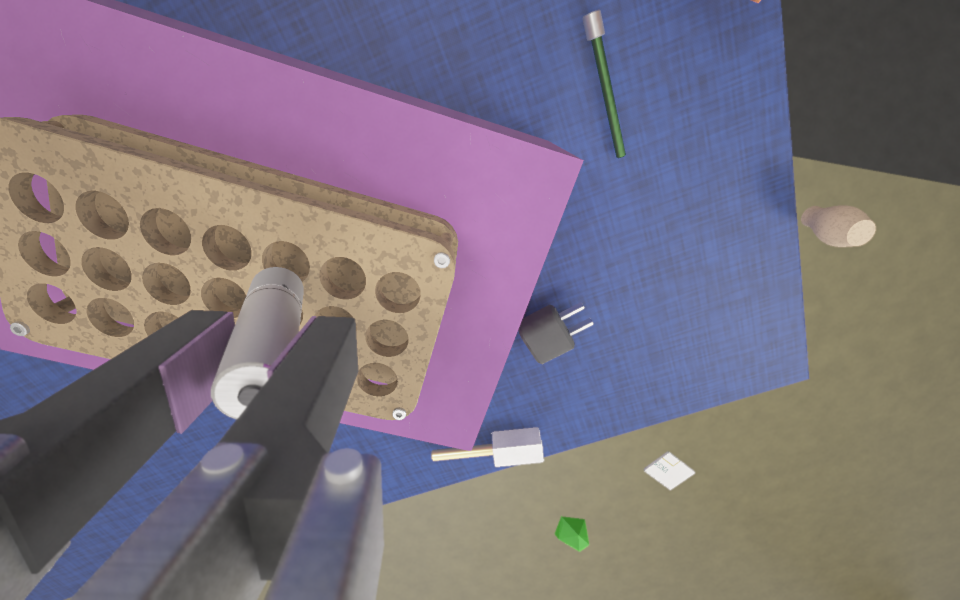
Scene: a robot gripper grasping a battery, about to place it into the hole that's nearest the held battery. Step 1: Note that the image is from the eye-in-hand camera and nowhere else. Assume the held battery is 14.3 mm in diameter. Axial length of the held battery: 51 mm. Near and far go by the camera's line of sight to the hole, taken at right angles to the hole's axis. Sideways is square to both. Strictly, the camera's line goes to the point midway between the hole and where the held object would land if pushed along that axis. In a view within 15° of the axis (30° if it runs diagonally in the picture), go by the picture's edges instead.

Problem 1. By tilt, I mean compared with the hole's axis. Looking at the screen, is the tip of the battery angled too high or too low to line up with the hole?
Too high

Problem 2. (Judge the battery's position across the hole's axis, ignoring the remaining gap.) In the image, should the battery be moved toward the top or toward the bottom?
Top

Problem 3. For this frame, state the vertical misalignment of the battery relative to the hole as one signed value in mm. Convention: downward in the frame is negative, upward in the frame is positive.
-3.8 mm

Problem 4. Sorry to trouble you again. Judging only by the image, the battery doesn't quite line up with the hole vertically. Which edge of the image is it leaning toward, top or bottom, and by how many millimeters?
Bottom, 3.8 mm

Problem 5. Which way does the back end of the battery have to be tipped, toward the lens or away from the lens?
Away from the lens
